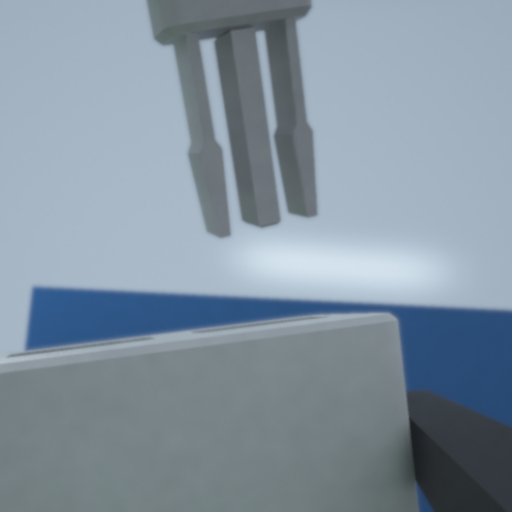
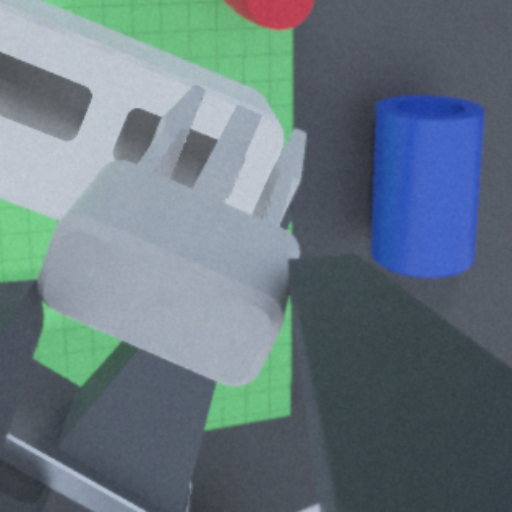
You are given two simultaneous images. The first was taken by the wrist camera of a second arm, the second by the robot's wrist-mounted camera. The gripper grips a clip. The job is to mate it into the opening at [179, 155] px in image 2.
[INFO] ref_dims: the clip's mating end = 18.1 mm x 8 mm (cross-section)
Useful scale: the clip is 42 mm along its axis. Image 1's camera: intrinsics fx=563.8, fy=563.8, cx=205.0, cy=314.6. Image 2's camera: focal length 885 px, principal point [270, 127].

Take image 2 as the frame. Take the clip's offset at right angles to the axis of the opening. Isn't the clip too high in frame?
Yes

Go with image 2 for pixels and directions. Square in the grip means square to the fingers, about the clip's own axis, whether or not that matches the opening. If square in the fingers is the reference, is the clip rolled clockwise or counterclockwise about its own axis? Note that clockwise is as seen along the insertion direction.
Clockwise

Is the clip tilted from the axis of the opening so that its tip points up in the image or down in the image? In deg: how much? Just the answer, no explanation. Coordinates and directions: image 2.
Up, 12 deg

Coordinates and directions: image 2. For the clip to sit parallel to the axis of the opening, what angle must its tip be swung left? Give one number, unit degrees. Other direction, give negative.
13

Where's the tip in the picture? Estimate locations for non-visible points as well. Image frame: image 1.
[261, 223]

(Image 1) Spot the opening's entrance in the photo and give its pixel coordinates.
[257, 324]

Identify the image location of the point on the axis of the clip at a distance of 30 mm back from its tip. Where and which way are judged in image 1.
[231, 17]

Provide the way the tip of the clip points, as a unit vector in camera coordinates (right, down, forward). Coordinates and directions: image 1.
[0.17, 0.93, 0.32]

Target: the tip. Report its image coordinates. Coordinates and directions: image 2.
[239, 133]

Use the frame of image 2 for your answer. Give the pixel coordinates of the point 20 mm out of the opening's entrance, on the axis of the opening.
[177, 185]

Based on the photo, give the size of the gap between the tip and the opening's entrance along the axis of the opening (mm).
15.5 mm

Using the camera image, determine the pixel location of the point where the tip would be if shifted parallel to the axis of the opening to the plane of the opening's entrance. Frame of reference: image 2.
[234, 116]

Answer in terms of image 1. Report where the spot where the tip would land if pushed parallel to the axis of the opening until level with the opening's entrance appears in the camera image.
[272, 320]
